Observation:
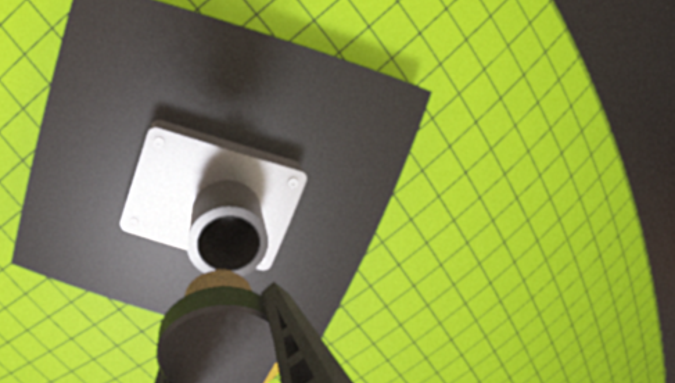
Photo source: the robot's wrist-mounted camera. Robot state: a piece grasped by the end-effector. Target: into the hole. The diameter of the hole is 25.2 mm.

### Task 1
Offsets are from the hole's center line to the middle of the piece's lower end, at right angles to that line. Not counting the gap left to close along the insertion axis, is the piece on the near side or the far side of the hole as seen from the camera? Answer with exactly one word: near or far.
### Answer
near
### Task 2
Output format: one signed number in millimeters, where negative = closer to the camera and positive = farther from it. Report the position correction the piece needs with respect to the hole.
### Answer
4.7
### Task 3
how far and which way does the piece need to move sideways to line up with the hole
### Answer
4.2 mm right
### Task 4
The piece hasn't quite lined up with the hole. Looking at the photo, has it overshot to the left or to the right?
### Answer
It has overshot to the left.
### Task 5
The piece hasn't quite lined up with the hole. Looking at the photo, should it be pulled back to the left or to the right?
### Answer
It should be pulled back to the right.
